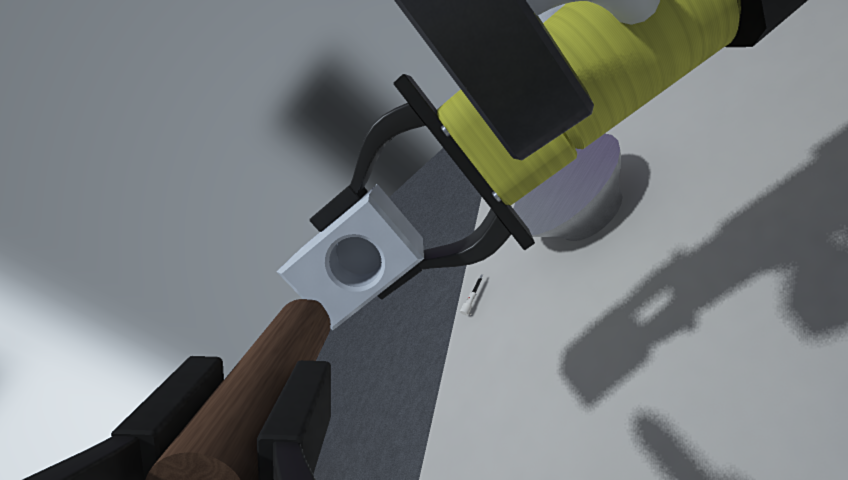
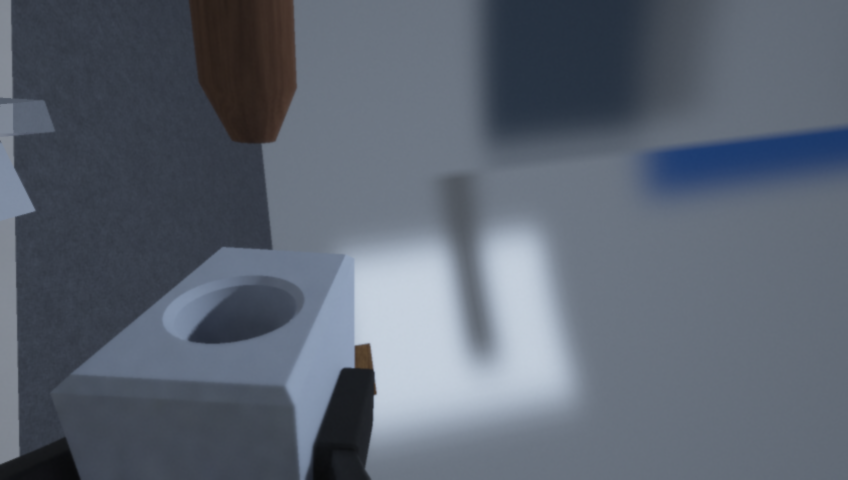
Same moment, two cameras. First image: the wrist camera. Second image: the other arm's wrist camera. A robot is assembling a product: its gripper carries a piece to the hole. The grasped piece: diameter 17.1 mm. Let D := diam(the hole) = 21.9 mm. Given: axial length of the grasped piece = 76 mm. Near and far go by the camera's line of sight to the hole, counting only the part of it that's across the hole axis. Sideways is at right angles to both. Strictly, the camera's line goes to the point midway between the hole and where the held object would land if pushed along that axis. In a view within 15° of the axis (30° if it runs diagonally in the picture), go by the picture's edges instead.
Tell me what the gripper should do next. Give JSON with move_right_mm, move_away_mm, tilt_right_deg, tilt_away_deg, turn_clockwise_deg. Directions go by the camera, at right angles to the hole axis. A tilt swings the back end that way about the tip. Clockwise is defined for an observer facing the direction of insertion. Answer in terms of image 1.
{"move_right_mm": 5.5, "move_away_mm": -12.2, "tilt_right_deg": 1, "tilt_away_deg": 0, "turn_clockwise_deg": 0}
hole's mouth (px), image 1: (355, 263)
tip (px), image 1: (312, 310)
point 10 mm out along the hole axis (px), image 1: (351, 271)
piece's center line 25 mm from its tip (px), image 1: (290, 345)
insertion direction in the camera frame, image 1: [-0.02, -0.24, 0.97]
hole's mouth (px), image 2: (237, 304)
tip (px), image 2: (254, 140)
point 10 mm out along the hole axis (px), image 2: (231, 257)
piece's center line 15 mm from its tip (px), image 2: (247, 57)
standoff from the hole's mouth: 0.0296 m
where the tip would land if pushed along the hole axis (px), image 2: (266, 273)
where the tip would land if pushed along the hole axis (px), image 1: (329, 281)
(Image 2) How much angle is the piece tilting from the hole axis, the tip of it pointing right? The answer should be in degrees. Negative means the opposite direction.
-1
